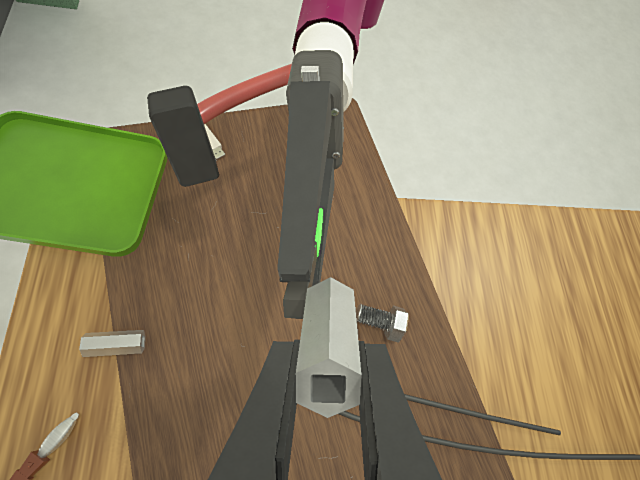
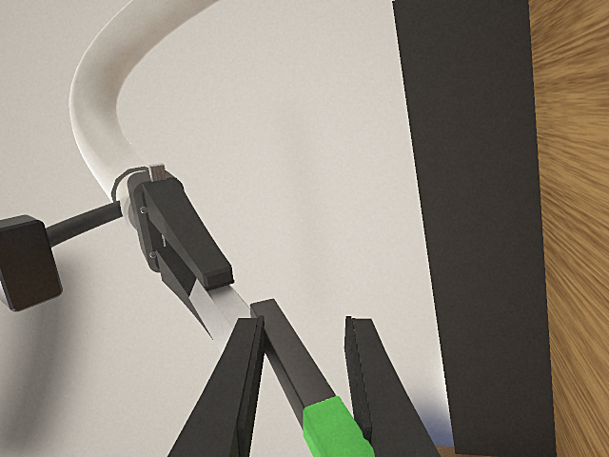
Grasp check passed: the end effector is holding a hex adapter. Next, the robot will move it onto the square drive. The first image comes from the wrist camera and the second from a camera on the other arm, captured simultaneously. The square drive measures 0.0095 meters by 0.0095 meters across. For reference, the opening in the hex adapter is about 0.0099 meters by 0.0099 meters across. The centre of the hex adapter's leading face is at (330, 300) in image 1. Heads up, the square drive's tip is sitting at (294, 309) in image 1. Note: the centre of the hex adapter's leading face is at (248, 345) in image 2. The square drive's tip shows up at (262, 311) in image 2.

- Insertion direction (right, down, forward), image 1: [0.07, -0.47, 0.88]
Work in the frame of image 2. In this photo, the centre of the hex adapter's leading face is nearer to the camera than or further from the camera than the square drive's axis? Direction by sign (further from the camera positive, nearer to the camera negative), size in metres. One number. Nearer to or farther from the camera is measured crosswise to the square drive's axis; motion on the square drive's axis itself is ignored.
0.0121
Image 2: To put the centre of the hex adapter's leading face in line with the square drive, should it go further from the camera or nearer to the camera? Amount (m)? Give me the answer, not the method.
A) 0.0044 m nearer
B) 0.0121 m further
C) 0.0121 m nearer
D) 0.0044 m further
C
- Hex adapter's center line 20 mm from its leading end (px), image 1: (329, 329)
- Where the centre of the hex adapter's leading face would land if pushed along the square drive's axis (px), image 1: (330, 298)
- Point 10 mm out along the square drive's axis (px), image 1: (291, 325)
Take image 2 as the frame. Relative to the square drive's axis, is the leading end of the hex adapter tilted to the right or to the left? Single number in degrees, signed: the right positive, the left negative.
8
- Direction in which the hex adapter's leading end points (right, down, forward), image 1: [0.02, -0.35, 0.94]
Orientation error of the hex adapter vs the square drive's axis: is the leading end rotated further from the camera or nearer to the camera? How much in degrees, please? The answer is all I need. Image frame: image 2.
0°
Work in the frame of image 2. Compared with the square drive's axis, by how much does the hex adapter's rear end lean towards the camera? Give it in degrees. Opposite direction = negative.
0
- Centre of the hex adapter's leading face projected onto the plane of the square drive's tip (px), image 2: (249, 347)
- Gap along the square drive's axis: 0.0014 m
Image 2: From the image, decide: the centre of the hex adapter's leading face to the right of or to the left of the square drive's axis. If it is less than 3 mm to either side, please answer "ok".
Left
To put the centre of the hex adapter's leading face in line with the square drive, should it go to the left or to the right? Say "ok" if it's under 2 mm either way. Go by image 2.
Right
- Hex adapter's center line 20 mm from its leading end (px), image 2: (230, 320)
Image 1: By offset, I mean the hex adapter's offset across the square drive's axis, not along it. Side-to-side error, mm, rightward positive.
13.5 mm
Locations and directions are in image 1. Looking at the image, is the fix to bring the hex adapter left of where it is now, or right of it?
The fix is to bring it left.
